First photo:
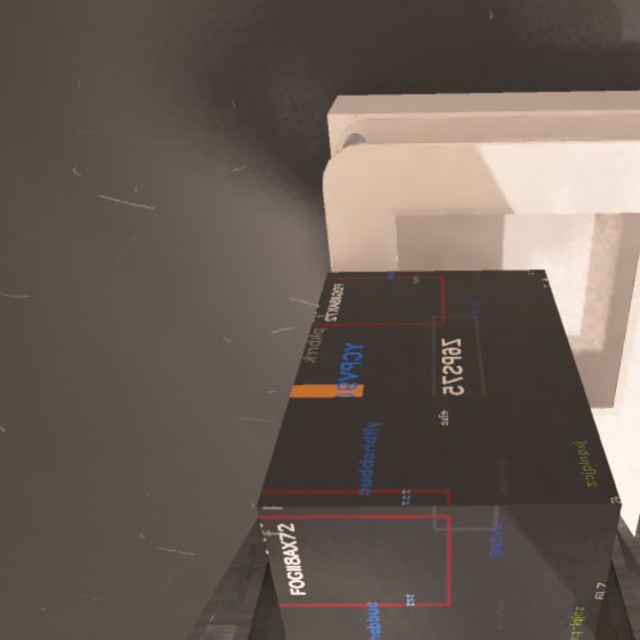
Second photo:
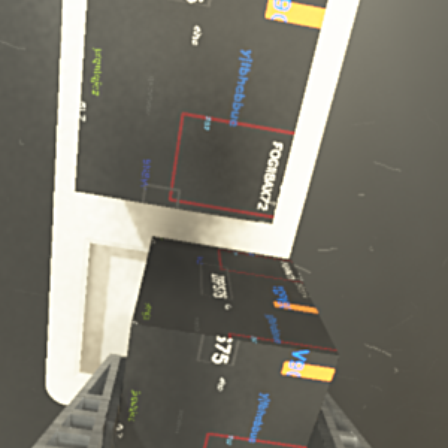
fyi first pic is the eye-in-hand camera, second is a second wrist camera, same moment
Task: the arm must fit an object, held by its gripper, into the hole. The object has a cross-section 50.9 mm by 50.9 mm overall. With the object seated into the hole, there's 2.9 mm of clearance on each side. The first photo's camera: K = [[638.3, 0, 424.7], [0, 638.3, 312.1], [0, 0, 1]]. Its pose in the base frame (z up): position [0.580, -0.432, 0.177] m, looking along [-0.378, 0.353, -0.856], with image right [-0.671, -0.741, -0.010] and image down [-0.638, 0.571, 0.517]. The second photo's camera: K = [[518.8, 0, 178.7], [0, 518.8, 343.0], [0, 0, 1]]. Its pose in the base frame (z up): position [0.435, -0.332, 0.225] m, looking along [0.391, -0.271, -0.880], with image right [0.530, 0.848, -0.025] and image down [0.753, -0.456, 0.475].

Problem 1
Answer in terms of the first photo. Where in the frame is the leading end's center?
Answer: (436, 359)
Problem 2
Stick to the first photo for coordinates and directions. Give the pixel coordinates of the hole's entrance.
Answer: (514, 322)
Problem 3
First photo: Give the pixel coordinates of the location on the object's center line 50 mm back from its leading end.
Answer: (438, 513)
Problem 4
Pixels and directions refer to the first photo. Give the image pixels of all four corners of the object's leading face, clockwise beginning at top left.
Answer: (327, 271), (544, 269), (530, 434), (345, 435)
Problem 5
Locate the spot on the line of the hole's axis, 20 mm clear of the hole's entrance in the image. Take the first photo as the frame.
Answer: (524, 370)
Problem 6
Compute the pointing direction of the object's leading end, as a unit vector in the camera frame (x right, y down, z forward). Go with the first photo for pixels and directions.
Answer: [0.01, -0.52, 0.86]
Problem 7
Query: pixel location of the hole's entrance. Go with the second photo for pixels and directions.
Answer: (155, 324)
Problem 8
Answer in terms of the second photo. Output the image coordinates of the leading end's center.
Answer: (209, 310)
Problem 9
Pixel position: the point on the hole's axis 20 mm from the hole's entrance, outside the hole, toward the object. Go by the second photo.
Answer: (152, 349)
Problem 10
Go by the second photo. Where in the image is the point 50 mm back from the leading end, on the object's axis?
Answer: (213, 381)
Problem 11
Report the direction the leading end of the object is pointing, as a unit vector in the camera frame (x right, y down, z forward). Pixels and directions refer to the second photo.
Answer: [0.03, -0.48, 0.88]
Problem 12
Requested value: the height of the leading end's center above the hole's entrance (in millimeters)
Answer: 1.4 mm
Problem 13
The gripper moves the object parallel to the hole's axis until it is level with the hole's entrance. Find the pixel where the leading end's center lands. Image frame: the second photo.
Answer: (208, 309)
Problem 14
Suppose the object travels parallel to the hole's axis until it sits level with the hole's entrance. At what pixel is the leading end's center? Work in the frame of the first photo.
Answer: (436, 356)
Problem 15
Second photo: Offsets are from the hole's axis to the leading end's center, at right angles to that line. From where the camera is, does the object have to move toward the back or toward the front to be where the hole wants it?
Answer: back
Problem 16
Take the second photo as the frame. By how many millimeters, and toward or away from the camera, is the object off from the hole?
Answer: 7.6 mm toward the camera.
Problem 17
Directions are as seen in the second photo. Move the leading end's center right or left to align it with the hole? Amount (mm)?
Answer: left, 20.3 mm
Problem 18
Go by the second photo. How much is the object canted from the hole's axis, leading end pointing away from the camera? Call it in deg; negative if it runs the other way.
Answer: 0
